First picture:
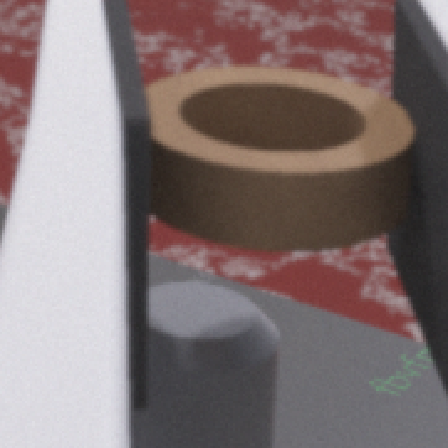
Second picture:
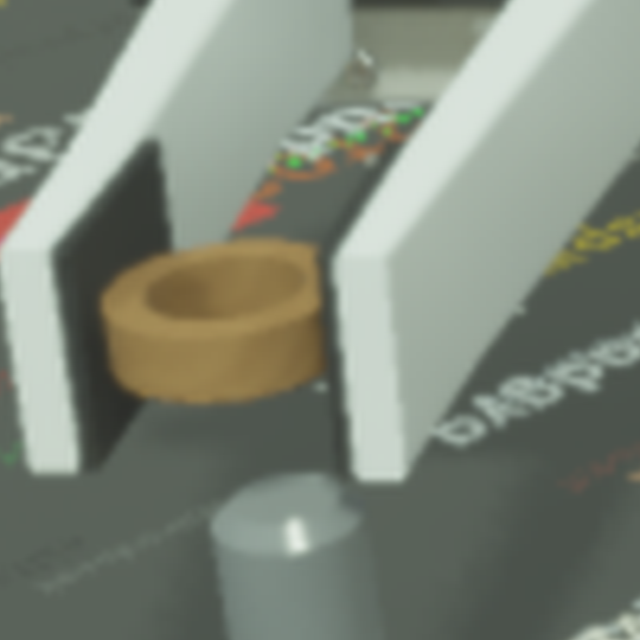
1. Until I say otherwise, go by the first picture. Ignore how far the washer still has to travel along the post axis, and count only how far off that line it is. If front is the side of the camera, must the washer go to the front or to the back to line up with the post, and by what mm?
To the back, 4.7 mm.
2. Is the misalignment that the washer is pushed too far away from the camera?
No
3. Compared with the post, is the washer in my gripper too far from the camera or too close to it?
It's too close to the camera.
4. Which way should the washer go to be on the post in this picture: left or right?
left
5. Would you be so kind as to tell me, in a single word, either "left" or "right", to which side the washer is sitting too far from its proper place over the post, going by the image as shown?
right
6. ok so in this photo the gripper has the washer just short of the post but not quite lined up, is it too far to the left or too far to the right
too far to the right
